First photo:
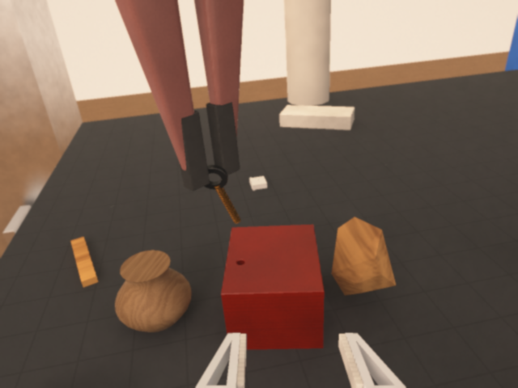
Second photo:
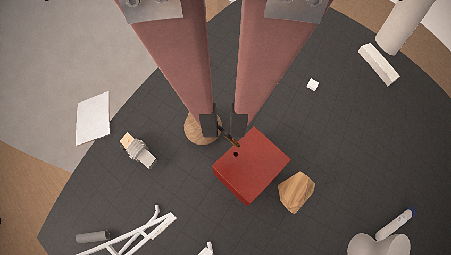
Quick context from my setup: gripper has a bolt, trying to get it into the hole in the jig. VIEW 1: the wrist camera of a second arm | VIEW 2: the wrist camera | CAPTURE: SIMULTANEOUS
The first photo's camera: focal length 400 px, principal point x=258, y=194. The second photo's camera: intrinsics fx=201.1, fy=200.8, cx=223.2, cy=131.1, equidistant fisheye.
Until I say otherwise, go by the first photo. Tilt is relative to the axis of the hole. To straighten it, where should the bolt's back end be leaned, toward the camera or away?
It should be leaned away from the camera.
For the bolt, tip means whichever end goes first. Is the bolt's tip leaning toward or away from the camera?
It's leaning away from the camera.
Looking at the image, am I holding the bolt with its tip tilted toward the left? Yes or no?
No
